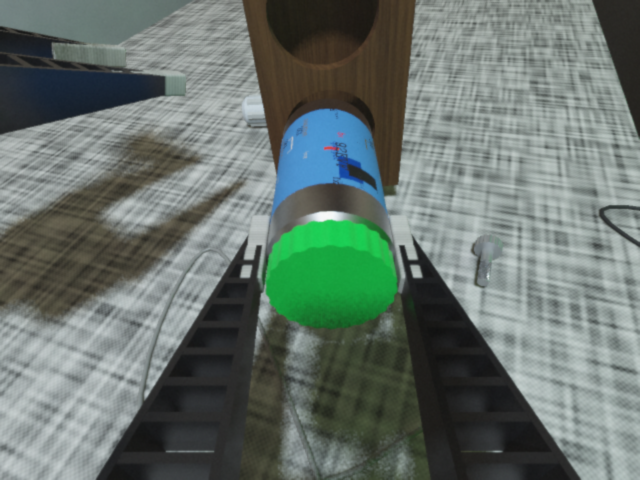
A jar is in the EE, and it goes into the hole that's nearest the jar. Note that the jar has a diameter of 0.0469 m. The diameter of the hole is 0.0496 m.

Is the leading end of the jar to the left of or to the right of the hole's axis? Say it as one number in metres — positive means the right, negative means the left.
-0.0020
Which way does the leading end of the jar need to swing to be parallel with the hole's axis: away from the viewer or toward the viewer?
Toward
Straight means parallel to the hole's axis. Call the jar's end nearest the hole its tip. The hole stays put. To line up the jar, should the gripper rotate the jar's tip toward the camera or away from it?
Rotate the tip 3° toward the camera.
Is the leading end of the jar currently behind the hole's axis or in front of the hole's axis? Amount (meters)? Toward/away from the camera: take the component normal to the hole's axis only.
In front, 0.0024 m
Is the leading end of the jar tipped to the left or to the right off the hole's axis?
Right
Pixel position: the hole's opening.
(330, 133)
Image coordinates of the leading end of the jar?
(327, 140)
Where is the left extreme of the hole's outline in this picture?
(286, 138)
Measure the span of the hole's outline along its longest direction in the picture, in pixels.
90 px
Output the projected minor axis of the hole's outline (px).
79 px
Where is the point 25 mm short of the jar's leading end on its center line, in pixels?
(327, 166)
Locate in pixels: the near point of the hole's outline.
(325, 90)
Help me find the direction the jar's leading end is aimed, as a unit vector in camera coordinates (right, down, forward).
[0.00, -0.69, 0.72]
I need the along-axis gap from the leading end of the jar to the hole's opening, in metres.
0.0101 m
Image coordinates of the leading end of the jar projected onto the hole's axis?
(331, 143)
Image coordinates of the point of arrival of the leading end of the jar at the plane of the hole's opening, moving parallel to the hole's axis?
(326, 129)
